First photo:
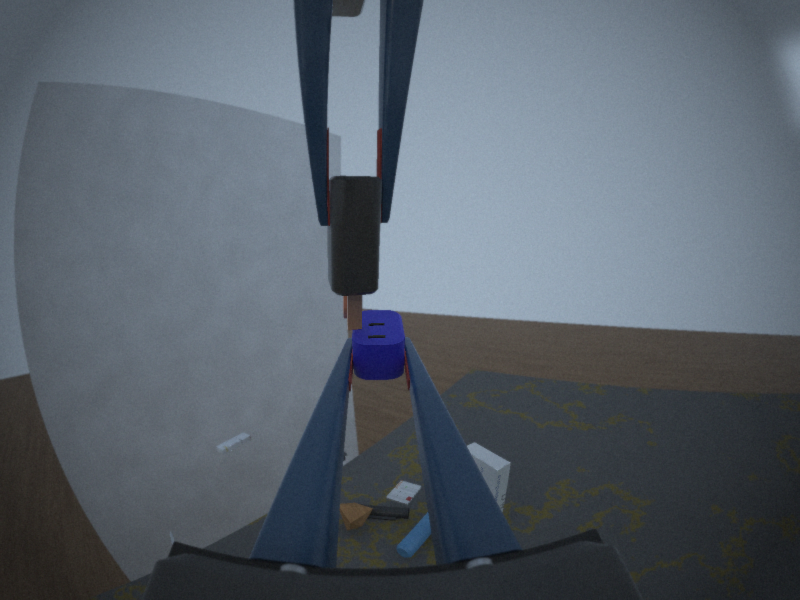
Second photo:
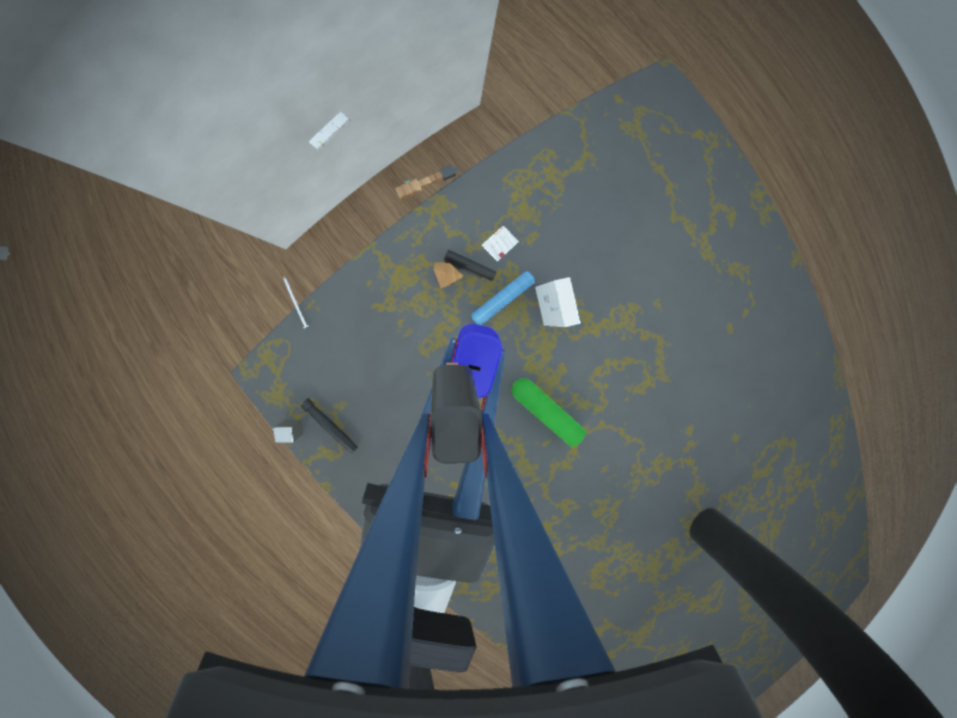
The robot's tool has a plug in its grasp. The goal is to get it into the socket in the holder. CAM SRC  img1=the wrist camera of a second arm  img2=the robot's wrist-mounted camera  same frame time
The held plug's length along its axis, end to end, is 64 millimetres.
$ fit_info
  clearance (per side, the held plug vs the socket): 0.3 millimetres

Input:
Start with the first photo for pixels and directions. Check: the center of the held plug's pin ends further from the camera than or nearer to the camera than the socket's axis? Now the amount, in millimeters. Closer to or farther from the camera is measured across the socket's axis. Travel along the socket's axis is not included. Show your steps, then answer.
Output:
The first photo: tip at (352, 323), socket at (376, 330)
The second photo: tip at (452, 375), socket at (471, 378)
Let g be the gap along the axis, d the offset away from the first photo's camera, and s the offset to the right in the first photo
s ≈ -10.8 mm
In the first photo it looks 3.2 mm out along the axis: 0.9 g + 0.44 d + 0.02 s = 3.2
In the second photo it looks -2.9 mm out along the axis: 0.38 g - 0.89 d + 0.27 s = -2.9
Solving: g = 3.1 mm, d = 1.3 mm
Answer: further, 1.3 mm

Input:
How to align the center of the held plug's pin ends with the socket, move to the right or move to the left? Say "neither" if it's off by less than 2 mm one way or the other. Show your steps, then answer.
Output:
Tip at (352, 323), socket at (376, 330)
Gap along the axis ≈ 3.2 mm
Pushed straight in, it lands at (352, 329)
Its miss has a component of 23.8 px to the left
Scale that way ≈ 2.19 px/mm
Offset = 23.8 / 2.19 = 10.9 mm
Answer: right

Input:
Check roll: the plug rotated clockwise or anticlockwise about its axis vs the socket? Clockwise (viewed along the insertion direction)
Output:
anticlockwise

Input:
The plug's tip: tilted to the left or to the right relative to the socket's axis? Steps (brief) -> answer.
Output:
Tip at (352, 323)
50 mm back along its center line: (352, 211)
If it were straight, that would be at (348, 211)
The difference has a component of 4.3 px to the right
At about 2.44 px/mm, that's 4.3 / 2.44 = 1.8 mm
Its back end leans asin(1.8 / 50) = 2° that way, so its tip points to the left
Answer: left
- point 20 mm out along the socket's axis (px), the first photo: (375, 288)
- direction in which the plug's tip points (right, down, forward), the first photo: [-0.05, 0.94, 0.35]
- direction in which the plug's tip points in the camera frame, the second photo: [-0.09, -0.34, 0.94]
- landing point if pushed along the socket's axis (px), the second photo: (452, 372)
